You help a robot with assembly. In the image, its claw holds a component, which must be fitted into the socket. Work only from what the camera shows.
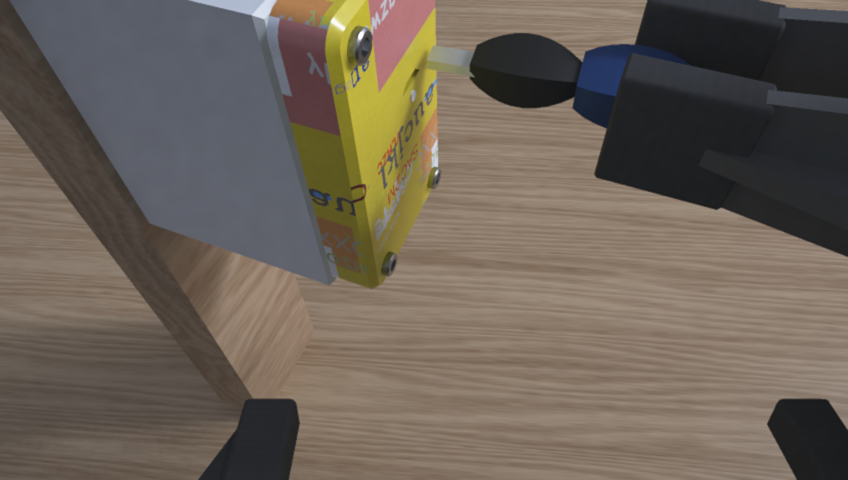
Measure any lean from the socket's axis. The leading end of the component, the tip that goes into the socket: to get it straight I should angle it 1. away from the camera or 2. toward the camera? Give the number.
1

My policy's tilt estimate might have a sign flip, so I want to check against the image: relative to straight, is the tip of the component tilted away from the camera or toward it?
The tip is tilted toward the camera.

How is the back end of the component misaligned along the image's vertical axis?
Tilted up

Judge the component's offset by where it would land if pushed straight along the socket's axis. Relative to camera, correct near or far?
Near

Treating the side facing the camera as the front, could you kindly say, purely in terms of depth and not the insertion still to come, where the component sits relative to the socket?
Behind it

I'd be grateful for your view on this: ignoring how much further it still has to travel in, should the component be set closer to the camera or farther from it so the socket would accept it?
closer

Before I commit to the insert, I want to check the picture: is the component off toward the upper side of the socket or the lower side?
It's off toward the upper side in the picture.

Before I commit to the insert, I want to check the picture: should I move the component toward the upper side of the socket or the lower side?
Move it toward the lower side in the picture.

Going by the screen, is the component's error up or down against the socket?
The error is up on the screen.
